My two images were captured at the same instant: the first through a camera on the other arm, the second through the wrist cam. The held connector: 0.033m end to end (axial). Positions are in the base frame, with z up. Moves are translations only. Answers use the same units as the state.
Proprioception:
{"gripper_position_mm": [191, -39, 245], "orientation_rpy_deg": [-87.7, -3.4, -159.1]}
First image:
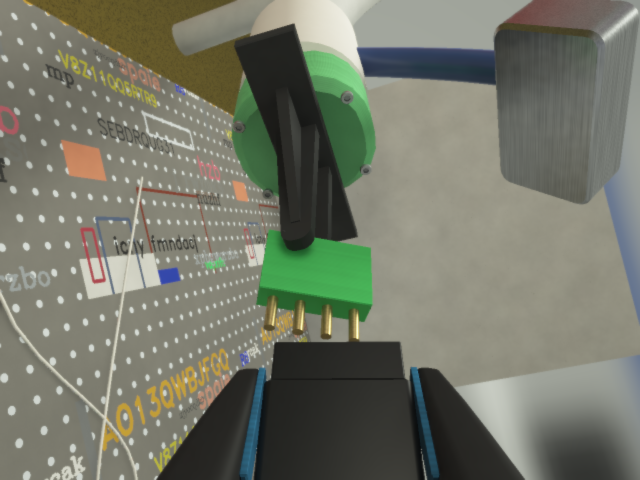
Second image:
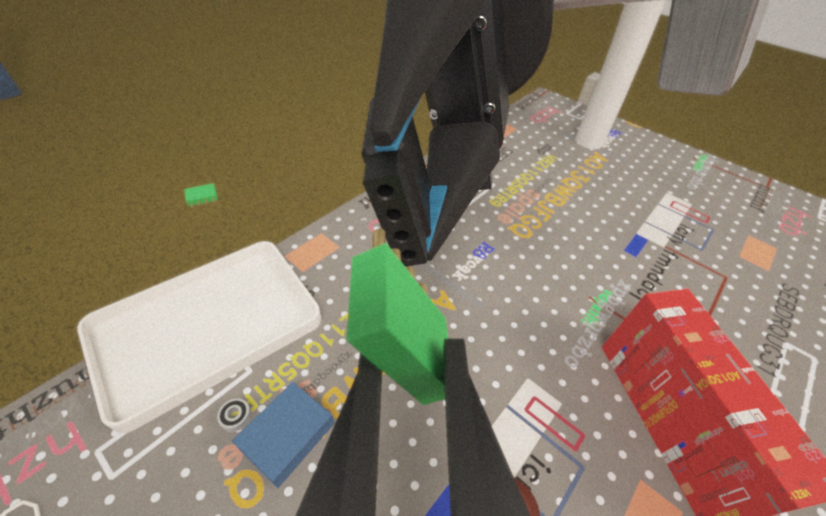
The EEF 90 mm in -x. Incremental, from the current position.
[-90, 0, 0]
